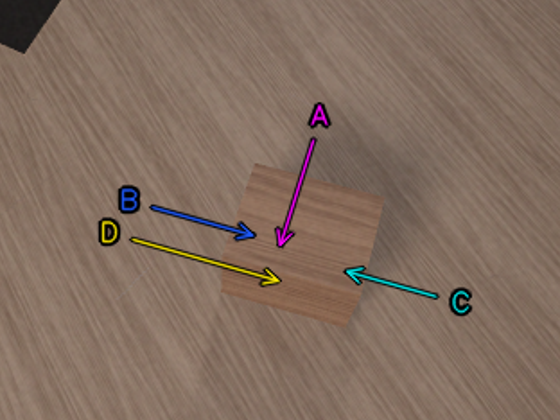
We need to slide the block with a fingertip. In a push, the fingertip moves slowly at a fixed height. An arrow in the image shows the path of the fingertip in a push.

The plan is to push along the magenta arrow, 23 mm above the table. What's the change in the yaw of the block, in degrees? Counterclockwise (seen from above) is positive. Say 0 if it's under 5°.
46
